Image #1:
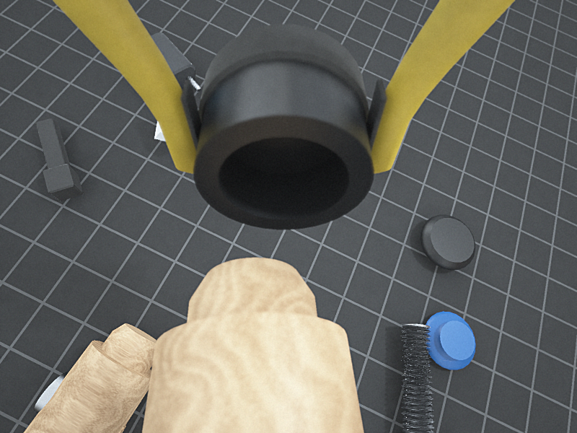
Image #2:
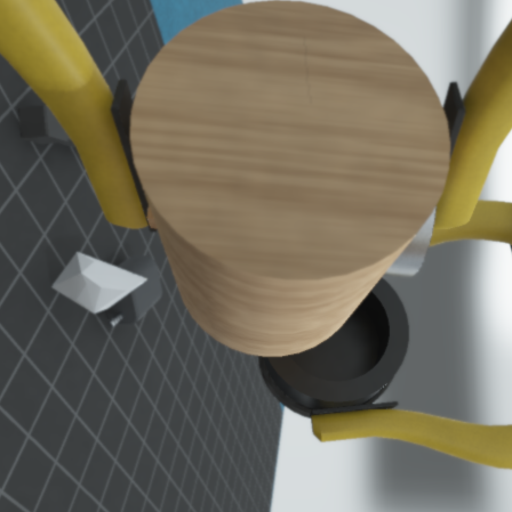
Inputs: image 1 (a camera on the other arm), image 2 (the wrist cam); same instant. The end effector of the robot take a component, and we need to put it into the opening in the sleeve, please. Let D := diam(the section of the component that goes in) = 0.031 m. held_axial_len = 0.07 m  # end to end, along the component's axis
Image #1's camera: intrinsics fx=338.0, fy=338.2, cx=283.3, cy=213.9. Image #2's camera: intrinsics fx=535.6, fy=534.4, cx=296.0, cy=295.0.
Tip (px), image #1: (252, 280)
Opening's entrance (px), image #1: (283, 184)
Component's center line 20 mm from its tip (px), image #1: (254, 361)
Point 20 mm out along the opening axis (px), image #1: (283, 260)
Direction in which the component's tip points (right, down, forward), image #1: [-0.07, -0.80, 0.59]
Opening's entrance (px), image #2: (335, 327)
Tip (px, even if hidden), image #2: (266, 285)
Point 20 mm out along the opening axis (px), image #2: (344, 304)
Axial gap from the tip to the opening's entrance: 16.8 mm
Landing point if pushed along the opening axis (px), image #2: (267, 306)
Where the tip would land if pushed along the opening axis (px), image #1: (255, 225)

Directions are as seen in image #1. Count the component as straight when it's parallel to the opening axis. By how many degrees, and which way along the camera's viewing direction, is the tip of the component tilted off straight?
3° away from the camera

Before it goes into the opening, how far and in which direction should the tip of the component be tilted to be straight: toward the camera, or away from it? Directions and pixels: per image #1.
3° toward the camera

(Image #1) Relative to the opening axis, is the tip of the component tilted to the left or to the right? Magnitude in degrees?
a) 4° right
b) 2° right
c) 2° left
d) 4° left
d

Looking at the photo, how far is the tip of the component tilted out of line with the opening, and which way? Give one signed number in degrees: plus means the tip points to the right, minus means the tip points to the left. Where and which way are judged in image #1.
-4°

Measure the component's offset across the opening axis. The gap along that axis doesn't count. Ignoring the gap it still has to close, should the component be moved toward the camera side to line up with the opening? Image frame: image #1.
Yes

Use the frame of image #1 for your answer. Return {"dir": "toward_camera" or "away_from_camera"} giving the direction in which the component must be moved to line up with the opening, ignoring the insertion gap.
{"dir": "toward_camera"}
